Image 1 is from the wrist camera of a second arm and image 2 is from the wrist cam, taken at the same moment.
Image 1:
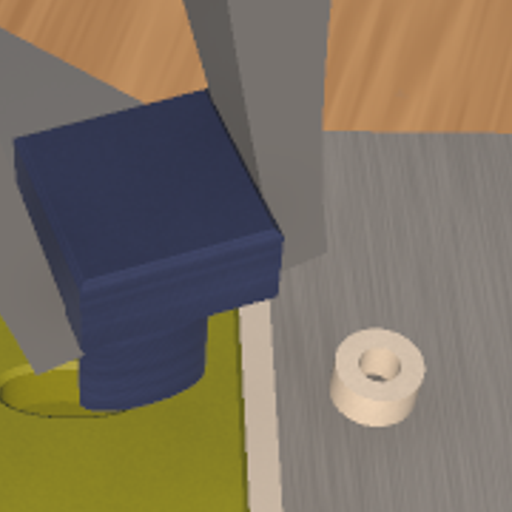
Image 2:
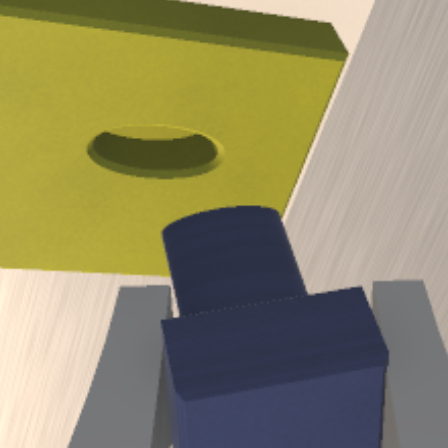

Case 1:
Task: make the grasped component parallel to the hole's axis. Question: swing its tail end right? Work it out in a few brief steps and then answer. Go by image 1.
Leading end at [142, 385]
30 mm back along its center line: [144, 254]
If it were straight, that would be at [155, 254]
The difference has a component of 10.7 px left
At about 7.48 px/mm, that's 10.7 / 7.48 = 1.4 mm
Its tail end leans asin(1.4 / 30) = 3° that way, so its leading end points right
Final answer: Yes
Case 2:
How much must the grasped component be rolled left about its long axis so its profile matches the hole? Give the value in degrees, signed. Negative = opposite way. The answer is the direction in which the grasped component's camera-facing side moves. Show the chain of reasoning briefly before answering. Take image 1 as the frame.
Across its leading end, its midline runs from [81, 403] to [202, 368]
Matched to the hole, that would run from [78, 386] to [206, 385]
So it's rolled about 19° right
Final answer: 19
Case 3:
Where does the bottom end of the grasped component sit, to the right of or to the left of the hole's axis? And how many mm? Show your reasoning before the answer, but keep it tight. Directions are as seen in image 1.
Leading end at [142, 385], hole at [69, 389]
Gap along the axis ≈ 9.8 mm
Pushed straight in, it lands at [138, 423]
Its miss has a component of 71.6 px right
Scale that way ≈ 6.63 px/mm
Offset = 71.6 / 6.63 = 10.8 mm
Final answer: Right, 10.8 mm
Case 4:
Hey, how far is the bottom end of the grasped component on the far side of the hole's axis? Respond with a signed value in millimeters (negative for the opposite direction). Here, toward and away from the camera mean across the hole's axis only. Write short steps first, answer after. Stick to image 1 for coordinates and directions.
Image 1: leading end at [142, 385], hole at [69, 389]
Image 2: leading end at [221, 224], hole at [157, 151]
Let g be the gap along the axis, d the offset away from image 1's camera, and s the offset to the right in image 1
s ≈ 10.8 mm
In image 1 it looks 1.1 mm out along the axis: 0.58 g + 0.81 d - 0.02 s = 1.1
In image 2 it looks 14.2 mm out along the axis: 0.63 g - 0.65 d + 0.42 s = 14.2
Solving: g = 9.8 mm, d = -5.4 mm
Final answer: -5.4
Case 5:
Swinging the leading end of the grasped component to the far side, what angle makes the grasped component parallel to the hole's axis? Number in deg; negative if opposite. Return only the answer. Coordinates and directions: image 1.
0
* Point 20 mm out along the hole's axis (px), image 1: [73, 308]
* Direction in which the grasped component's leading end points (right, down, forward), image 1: [0.00, 0.54, 0.84]
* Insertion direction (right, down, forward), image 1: [-0.05, 0.54, 0.84]
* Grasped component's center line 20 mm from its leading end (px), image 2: [246, 313]
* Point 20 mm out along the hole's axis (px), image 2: [183, 234]
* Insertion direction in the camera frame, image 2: [-0.26, -0.55, 0.79]
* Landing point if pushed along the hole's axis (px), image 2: [207, 186]
